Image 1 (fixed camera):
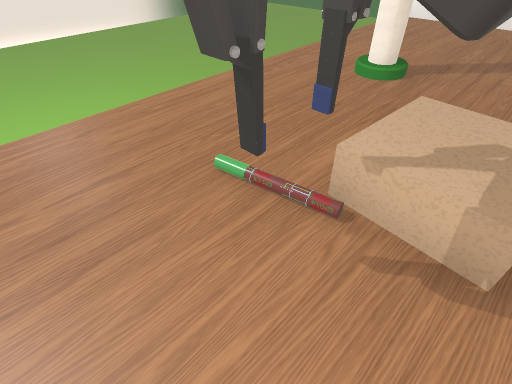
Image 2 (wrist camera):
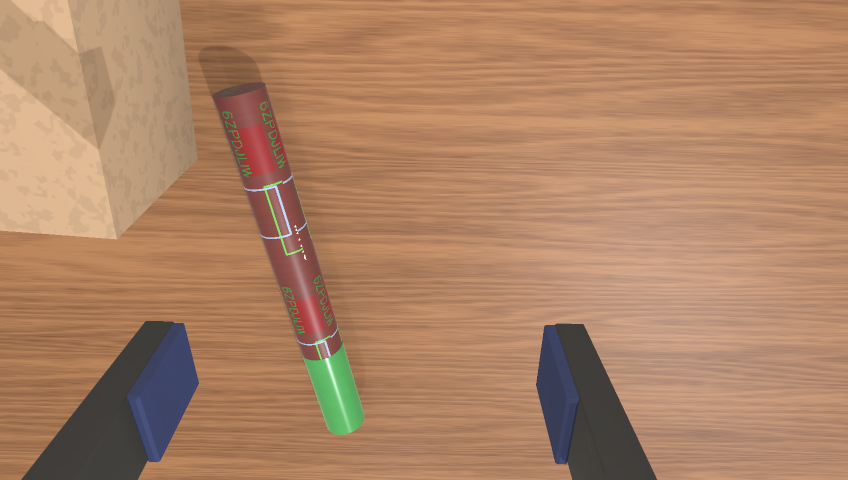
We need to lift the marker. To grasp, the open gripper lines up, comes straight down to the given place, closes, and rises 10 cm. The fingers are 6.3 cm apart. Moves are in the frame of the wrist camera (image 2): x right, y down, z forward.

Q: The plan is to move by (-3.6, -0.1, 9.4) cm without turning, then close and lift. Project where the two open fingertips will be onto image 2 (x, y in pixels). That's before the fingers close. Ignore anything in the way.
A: (203, 296) and (382, 297)

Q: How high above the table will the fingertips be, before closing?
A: 1.5 cm

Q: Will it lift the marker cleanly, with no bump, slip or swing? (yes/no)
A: no
